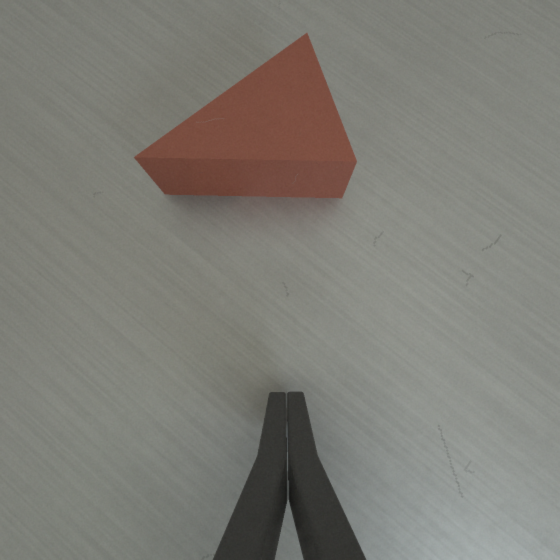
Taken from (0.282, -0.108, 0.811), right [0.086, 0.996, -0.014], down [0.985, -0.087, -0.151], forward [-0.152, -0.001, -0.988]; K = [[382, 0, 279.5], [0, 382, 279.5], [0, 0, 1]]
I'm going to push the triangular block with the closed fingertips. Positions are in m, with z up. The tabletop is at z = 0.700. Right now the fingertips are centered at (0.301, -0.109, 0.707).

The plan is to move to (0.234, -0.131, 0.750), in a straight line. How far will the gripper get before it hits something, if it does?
All the way
